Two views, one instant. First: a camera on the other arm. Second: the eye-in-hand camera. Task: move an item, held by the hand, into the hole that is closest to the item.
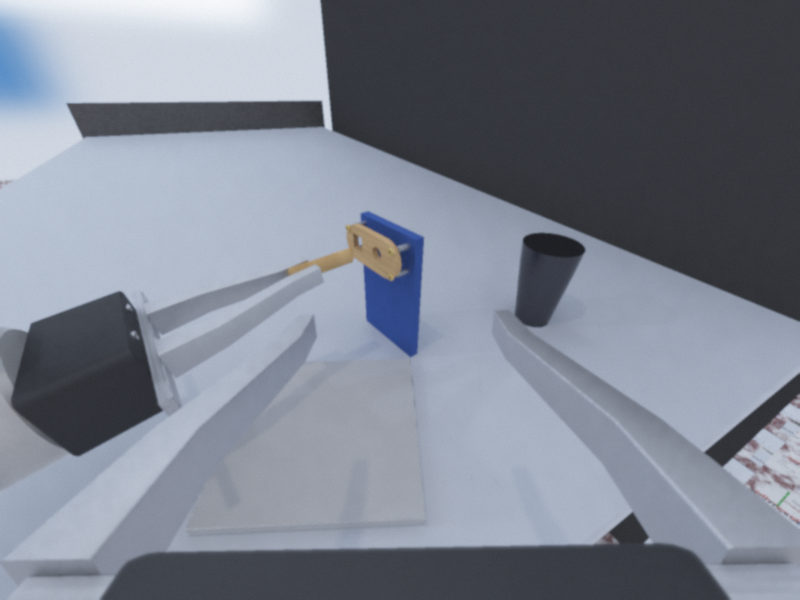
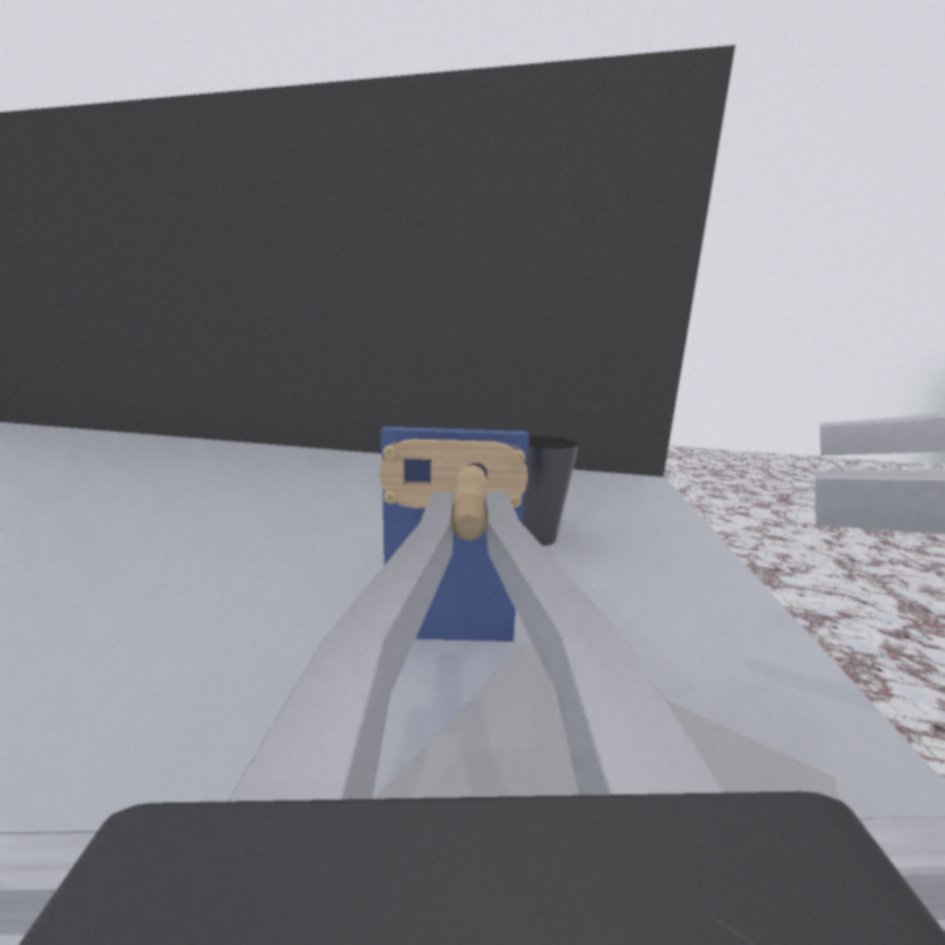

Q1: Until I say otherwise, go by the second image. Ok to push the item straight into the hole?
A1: Not yet. Tilt the item's tail end 2 degrees right and 2 degrees toward the top of the picture, pivoting on its tip. Move the item 2.3 mm right and 5.1 mm toward the bottom of the picture. Then slide it straight in.
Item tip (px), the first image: (351, 254)
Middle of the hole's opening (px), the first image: (376, 253)
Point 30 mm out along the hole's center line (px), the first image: (345, 264)
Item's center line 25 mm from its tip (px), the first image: (322, 265)
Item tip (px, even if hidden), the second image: (471, 476)
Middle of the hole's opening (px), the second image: (475, 474)
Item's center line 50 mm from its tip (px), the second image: (468, 526)
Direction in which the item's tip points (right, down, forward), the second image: [0.03, -0.31, 0.95]
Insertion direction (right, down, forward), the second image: [-0.01, -0.27, 0.96]
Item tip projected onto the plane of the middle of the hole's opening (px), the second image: (470, 463)
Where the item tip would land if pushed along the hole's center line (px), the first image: (374, 247)
